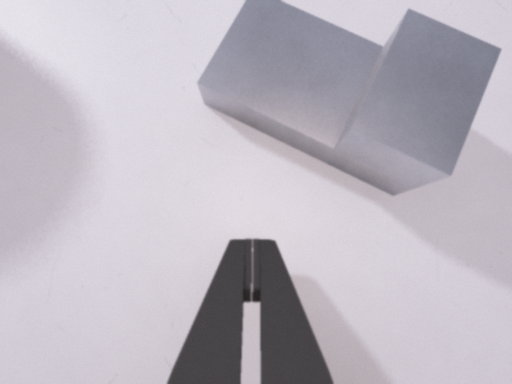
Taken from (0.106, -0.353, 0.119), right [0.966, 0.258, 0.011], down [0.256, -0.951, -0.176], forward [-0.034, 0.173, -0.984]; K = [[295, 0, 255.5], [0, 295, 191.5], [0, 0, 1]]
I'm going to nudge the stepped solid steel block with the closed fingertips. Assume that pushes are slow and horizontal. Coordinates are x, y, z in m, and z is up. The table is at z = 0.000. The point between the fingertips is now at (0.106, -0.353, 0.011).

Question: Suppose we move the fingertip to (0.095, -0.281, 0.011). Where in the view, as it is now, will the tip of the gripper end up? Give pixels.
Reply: (272, 61)

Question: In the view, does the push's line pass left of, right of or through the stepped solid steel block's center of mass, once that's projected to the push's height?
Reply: Left of it

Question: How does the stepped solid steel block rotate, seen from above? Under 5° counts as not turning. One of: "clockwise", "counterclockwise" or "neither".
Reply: clockwise

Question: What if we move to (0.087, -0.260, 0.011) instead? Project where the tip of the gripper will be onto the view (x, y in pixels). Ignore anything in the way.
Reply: (266, 14)
